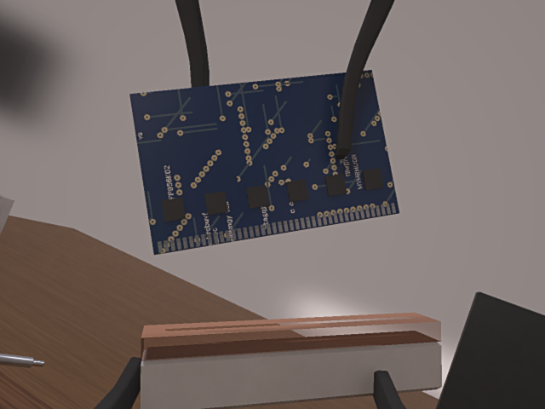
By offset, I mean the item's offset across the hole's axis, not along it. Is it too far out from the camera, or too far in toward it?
Too far in toward the camera, 4.0 mm.
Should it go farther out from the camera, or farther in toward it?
Farther out from the camera, 4.0 mm.
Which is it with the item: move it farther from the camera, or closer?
Move it farther from the camera, 4.0 mm.
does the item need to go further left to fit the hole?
no
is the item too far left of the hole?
yes
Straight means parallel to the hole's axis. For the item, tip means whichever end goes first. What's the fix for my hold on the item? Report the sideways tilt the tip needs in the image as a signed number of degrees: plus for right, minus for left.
-10°
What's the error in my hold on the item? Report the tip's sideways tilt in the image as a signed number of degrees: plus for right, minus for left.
10°
